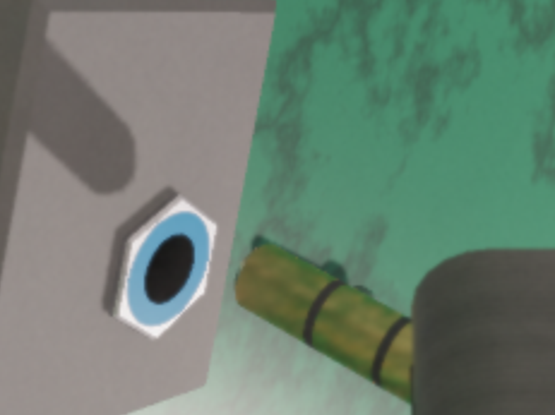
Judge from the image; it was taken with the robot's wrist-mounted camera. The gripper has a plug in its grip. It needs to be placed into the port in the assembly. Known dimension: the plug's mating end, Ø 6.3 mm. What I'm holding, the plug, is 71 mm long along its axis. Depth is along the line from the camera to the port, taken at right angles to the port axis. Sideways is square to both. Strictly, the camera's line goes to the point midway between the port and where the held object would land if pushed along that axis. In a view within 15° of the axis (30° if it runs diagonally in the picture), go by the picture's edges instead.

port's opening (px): (169, 268)
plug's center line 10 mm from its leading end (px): (333, 317)
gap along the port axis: 6.6 mm
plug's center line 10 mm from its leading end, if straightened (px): (332, 307)
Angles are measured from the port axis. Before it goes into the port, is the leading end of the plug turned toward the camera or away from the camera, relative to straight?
toward
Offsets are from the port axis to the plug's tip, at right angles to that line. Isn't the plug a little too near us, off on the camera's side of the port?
No
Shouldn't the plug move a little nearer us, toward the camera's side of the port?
Yes
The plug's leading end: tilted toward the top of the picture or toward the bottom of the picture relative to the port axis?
up
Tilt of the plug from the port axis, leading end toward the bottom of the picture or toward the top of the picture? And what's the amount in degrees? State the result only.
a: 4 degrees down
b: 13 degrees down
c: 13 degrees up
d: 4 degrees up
d
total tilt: 7 degrees
